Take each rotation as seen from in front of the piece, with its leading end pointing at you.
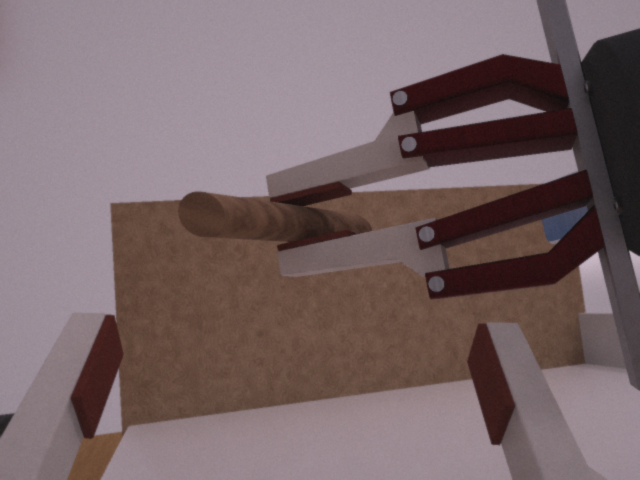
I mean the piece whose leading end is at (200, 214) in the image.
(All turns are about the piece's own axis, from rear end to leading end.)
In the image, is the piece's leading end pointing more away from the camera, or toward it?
Toward
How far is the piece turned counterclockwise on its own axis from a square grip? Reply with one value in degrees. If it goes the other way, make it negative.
-27
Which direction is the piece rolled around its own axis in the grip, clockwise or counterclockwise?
Clockwise
